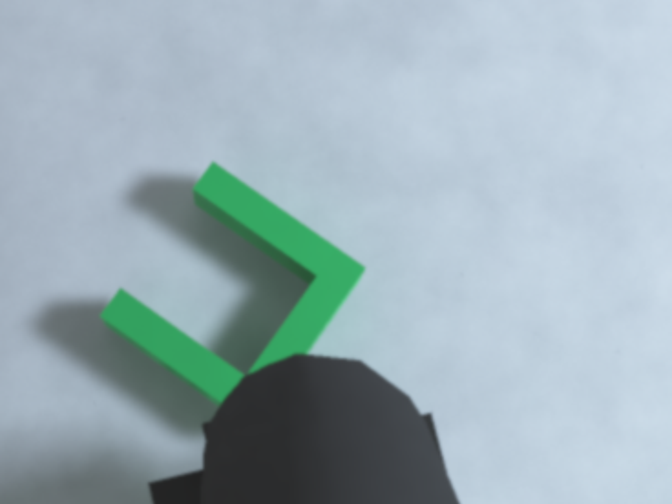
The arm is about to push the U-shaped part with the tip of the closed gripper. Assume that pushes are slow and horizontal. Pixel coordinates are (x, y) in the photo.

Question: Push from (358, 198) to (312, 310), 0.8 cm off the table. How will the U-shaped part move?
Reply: It slides, and turns clockwise by about 15° (seen from above).

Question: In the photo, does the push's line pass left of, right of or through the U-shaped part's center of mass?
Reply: Right of it

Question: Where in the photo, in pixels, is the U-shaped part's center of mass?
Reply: (248, 308)
